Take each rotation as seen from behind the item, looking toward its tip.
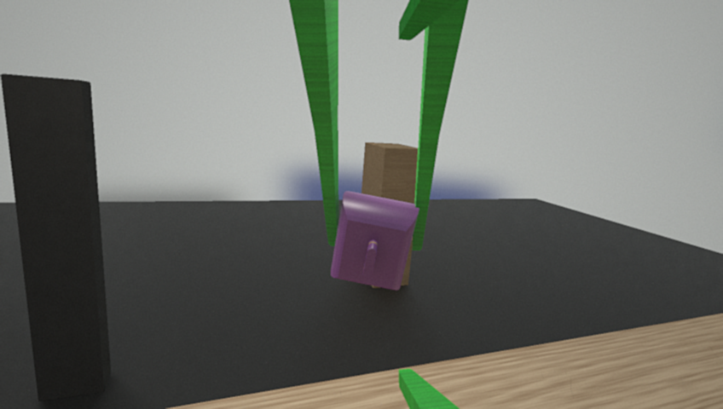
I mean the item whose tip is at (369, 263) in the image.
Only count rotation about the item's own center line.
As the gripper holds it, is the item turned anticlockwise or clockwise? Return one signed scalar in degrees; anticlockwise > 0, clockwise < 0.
+9
